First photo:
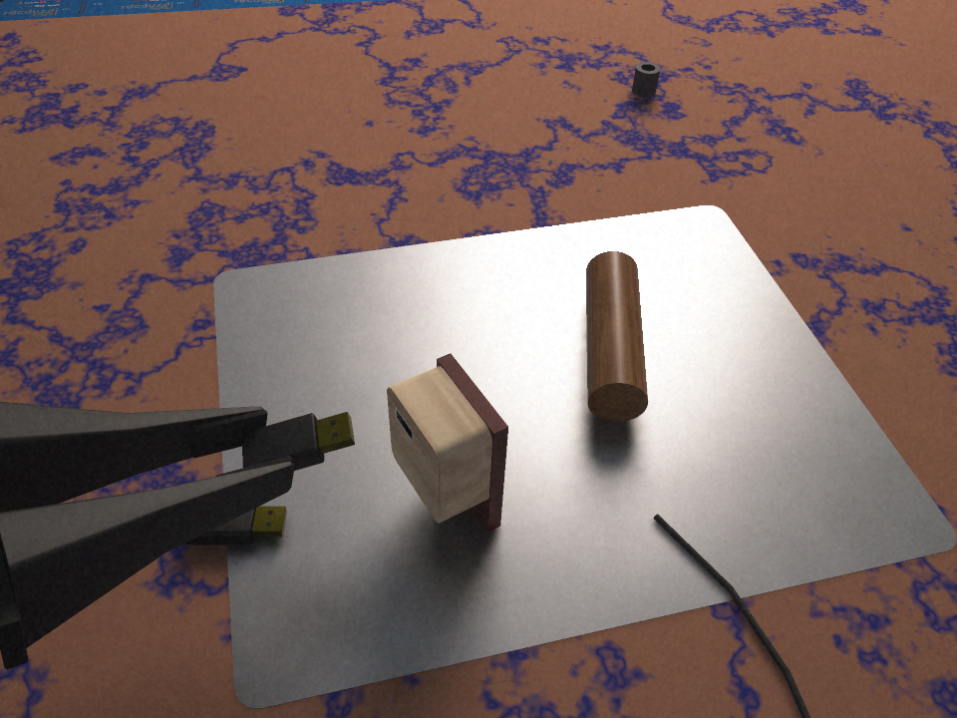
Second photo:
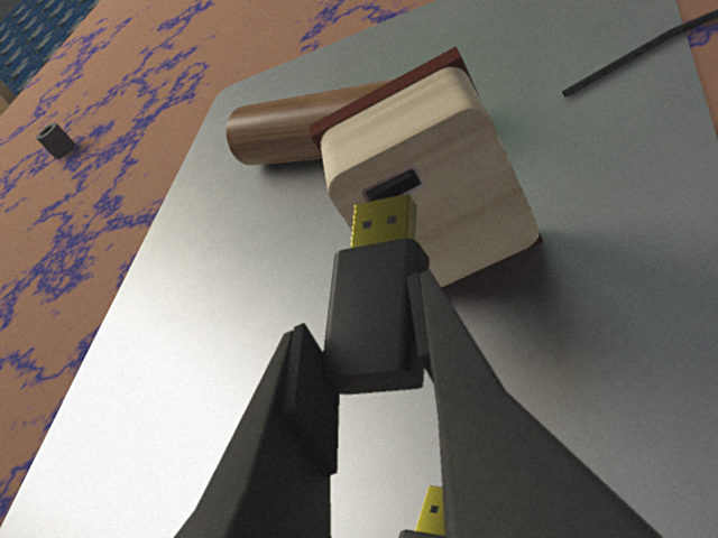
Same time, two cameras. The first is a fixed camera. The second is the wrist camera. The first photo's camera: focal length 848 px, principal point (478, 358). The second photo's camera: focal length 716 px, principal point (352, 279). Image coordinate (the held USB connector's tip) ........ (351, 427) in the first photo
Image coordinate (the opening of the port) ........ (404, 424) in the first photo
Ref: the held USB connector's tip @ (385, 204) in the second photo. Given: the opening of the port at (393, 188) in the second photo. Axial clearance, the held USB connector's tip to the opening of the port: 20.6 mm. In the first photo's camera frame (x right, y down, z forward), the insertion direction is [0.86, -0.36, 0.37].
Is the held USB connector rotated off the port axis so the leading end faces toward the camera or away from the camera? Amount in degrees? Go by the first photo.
22° toward

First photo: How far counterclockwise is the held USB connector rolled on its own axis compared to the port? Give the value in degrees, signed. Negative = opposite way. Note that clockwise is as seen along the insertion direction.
-2

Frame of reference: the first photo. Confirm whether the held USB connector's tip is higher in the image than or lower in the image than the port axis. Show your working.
Leading end at (351, 427), port at (404, 424)
Gap along the axis ≈ 20.6 mm
Pushed straight in, it lands at (403, 405)
Its miss has a component of 17.6 px up in the image
Scale that way ≈ 2.72 px/mm
Offset = 17.6 / 2.72 = 6.5 mm
Answer: Higher

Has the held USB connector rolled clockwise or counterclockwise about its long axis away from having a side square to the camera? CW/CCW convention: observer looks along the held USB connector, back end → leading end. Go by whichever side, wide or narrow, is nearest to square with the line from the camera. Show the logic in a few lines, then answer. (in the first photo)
Across its leading end, its midline runs from (349, 414) to (353, 441)
Square to the camera, that would run from (346, 411) to (355, 444)
So it's rolled about 36° counterclockwise
Answer: Counterclockwise

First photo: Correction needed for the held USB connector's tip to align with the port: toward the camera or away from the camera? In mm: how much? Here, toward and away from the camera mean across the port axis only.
8.6 mm away

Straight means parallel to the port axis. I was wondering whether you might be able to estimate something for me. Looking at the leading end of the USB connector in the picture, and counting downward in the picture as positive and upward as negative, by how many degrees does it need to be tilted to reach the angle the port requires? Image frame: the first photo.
-8°

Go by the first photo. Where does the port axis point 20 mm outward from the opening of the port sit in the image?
(355, 445)

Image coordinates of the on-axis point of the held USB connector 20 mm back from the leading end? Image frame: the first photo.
(297, 443)

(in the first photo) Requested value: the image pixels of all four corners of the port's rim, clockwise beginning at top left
(396, 408), (412, 431), (412, 440), (396, 417)

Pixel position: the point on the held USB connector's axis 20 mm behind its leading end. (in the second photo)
(379, 291)

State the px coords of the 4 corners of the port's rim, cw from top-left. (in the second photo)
(364, 192), (413, 167), (422, 184), (374, 207)

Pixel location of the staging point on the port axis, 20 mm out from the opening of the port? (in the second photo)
(407, 239)

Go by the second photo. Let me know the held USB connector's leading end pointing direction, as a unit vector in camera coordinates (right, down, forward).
[0.09, -0.87, 0.49]

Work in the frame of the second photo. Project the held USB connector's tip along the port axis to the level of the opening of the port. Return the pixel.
(372, 153)
